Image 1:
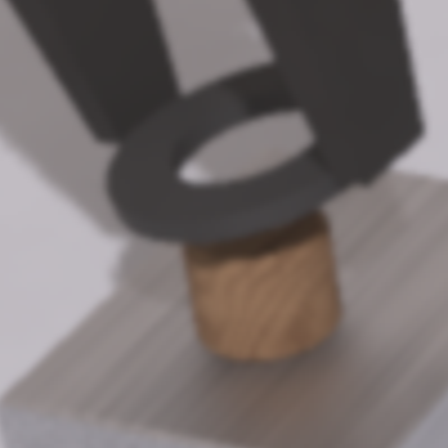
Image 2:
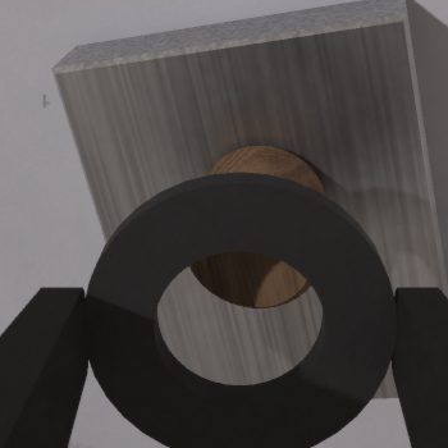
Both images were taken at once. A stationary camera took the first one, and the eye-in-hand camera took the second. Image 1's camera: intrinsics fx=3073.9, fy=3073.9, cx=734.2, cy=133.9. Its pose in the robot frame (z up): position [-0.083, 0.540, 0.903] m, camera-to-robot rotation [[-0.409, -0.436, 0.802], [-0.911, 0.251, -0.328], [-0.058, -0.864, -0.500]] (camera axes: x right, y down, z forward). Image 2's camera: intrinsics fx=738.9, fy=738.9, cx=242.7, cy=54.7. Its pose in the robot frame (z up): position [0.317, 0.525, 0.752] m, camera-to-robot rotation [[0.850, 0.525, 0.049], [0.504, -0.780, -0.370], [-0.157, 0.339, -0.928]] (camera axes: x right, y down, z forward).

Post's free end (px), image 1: (254, 225)
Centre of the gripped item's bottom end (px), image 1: (258, 158)
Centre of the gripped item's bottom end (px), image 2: (239, 313)
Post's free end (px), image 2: (250, 256)
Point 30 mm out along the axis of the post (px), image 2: (217, 387)
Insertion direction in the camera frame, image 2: [0.16, -0.34, 0.93]
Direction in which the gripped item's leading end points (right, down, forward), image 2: [0.00, -0.23, 0.97]
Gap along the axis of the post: 11 mm
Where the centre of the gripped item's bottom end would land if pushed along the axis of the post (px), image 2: (250, 271)
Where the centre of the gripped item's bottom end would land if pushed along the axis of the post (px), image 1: (267, 216)
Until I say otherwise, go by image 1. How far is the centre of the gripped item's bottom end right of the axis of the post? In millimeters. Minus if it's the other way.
2
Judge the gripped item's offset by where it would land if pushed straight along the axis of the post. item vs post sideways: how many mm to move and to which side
2 mm, left
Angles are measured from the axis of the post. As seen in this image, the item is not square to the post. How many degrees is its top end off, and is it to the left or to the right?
11 degrees, to the left
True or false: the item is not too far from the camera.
False
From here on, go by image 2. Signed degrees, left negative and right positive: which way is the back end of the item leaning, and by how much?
+7°
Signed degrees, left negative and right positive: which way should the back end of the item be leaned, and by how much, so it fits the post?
-7°
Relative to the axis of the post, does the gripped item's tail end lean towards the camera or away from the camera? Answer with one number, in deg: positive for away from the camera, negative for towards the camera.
-9
